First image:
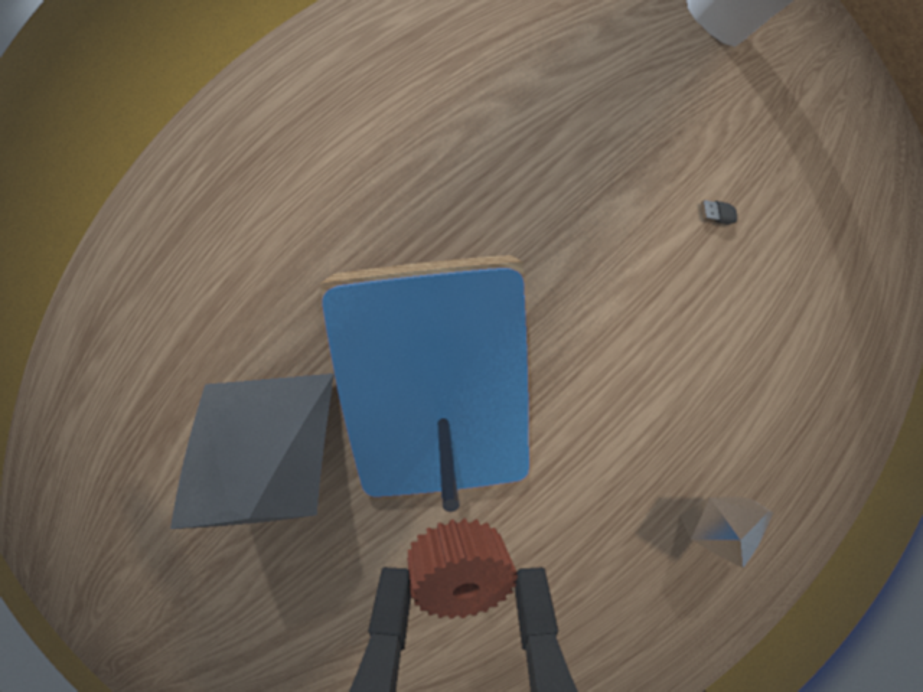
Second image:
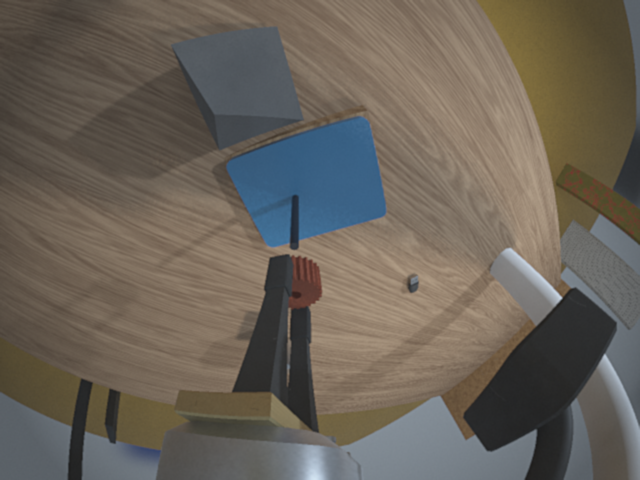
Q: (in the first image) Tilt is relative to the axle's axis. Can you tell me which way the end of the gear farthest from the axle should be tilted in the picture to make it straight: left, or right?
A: Left

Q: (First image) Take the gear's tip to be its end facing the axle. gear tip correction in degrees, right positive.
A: 7
